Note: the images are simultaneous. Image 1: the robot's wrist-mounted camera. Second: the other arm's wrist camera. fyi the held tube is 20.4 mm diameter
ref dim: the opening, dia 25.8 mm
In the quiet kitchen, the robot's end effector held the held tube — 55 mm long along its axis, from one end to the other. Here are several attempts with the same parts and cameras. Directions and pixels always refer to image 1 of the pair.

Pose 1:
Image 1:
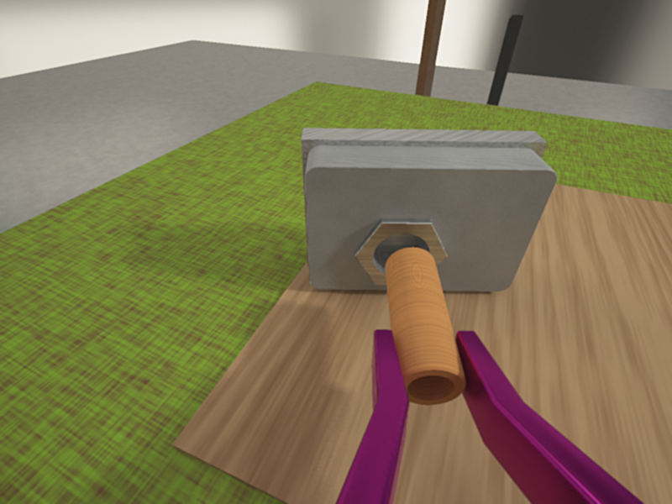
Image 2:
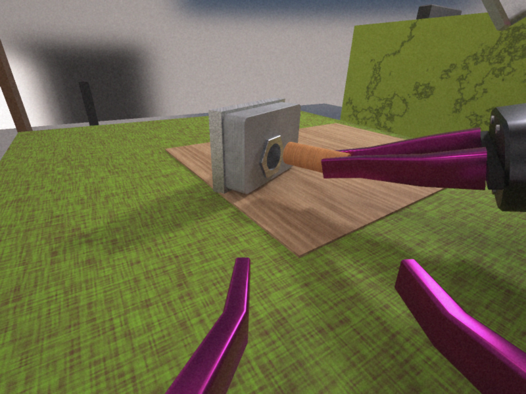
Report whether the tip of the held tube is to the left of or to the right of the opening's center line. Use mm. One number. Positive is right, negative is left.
2.6
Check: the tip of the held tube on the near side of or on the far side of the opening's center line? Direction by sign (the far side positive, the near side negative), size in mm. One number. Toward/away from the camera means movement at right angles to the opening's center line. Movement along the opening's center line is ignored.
-6.2
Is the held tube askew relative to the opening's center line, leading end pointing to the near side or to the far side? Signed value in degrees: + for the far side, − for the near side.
0.7
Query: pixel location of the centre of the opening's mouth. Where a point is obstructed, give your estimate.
(401, 256)
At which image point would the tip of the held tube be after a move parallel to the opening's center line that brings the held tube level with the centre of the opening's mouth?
(404, 244)
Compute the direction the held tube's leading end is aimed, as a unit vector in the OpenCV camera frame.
[0.05, -0.62, 0.78]

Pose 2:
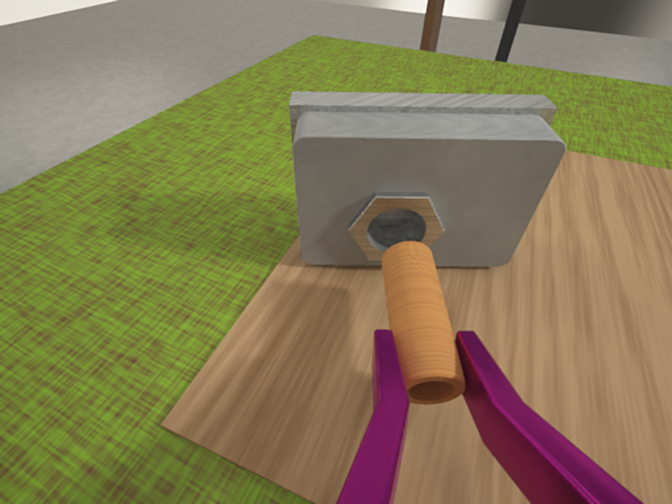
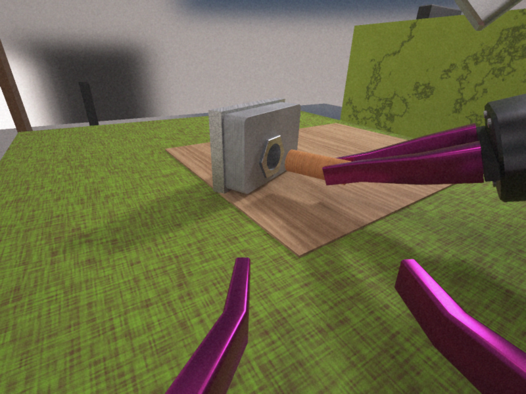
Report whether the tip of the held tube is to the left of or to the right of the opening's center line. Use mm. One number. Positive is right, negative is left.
2.2
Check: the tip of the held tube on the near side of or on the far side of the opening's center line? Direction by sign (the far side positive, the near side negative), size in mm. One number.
1.4
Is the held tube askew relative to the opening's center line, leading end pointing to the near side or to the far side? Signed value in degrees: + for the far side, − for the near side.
0.0
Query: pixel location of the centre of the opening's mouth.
(396, 231)
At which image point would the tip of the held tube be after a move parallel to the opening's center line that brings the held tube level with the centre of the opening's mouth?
(401, 233)
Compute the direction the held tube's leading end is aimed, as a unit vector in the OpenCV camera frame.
[0.01, -0.70, 0.71]

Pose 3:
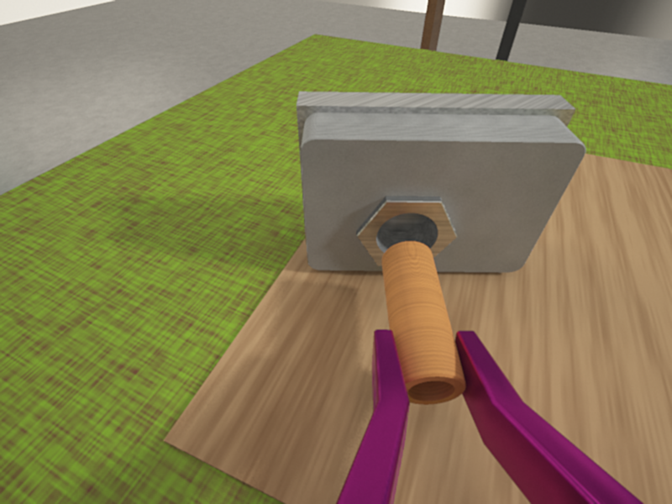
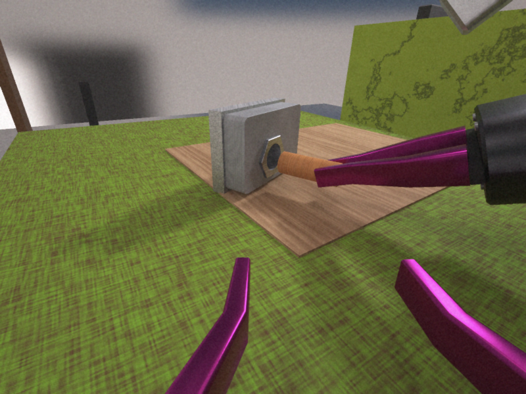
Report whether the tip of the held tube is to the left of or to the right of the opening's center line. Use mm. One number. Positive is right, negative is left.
-1.8
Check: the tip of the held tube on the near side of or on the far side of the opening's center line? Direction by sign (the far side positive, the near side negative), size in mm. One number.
2.4
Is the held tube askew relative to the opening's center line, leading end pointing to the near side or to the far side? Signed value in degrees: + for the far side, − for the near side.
0.0
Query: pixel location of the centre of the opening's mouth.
(407, 237)
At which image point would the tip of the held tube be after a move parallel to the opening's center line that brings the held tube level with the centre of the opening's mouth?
(403, 241)
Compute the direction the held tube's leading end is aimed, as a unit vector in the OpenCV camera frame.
[0.01, -0.70, 0.71]

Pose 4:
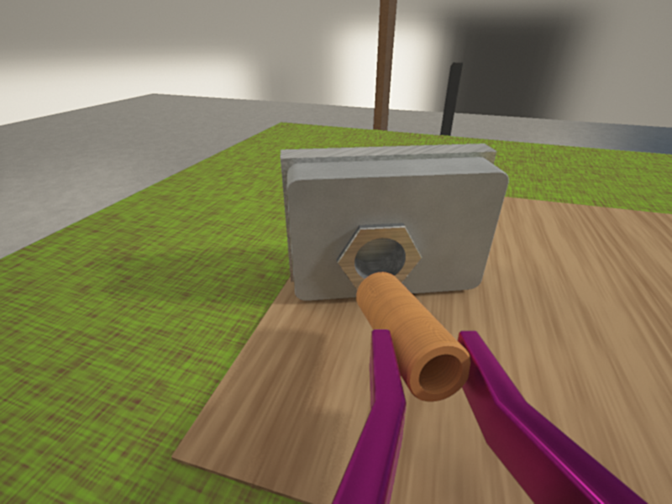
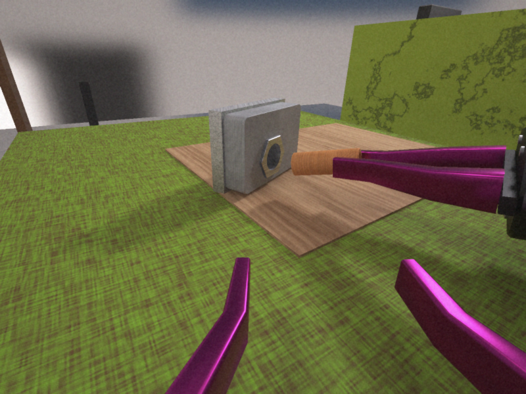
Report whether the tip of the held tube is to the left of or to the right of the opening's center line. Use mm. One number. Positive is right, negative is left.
-5.5
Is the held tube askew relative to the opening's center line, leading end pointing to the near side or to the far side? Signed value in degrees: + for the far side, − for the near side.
10.4
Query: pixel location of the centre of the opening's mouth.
(380, 260)
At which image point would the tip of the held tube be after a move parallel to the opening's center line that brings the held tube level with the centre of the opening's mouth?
(368, 261)
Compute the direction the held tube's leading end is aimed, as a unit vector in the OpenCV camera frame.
[-0.22, -0.32, 0.92]
